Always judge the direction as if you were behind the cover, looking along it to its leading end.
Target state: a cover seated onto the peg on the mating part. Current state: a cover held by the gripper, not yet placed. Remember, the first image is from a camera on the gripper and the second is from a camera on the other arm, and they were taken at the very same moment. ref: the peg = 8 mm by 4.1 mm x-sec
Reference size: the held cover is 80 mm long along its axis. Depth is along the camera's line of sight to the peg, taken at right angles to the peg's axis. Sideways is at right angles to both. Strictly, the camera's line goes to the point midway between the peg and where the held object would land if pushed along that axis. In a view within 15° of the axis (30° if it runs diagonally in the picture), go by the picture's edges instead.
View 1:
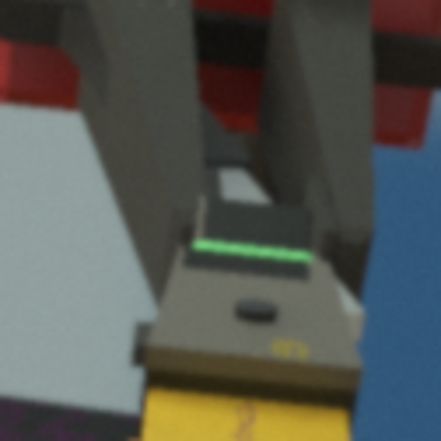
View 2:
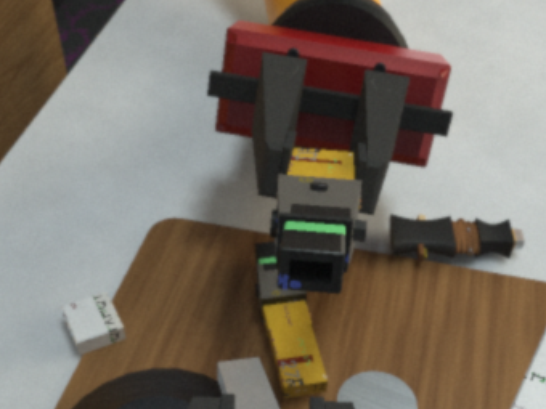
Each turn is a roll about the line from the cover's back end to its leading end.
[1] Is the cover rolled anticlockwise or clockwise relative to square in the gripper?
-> Clockwise
